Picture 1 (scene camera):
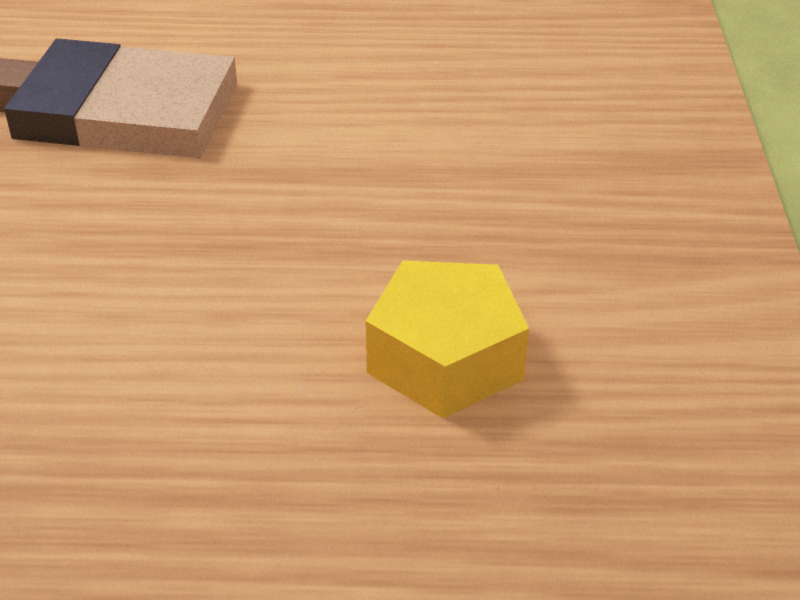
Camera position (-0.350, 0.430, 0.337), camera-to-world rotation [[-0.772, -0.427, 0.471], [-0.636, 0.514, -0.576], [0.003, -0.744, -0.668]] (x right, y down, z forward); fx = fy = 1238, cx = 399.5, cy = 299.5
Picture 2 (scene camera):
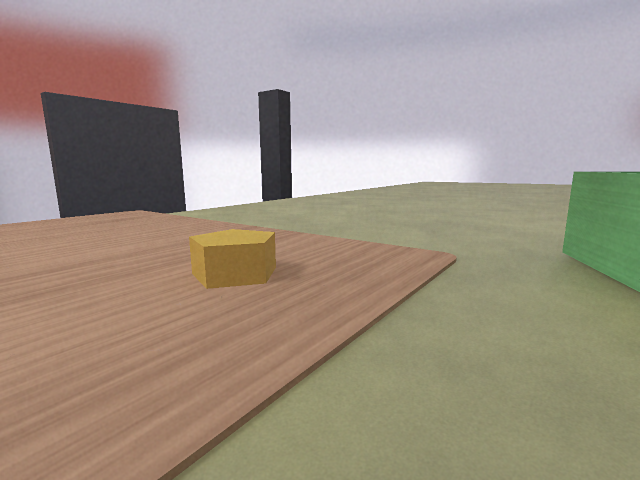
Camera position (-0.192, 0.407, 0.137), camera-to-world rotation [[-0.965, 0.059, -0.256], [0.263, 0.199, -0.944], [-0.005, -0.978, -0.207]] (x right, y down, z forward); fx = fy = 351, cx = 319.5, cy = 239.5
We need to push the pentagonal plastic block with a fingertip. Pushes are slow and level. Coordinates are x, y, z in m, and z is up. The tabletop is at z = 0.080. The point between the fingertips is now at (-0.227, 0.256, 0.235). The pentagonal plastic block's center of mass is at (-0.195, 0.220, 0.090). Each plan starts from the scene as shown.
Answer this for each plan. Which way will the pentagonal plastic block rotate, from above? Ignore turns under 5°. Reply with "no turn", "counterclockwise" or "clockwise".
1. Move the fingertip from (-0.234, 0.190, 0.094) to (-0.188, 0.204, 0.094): counterclockwise
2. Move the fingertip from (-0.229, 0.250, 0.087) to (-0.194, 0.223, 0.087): clockwise
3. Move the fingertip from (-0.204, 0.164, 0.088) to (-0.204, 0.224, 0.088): clockwise
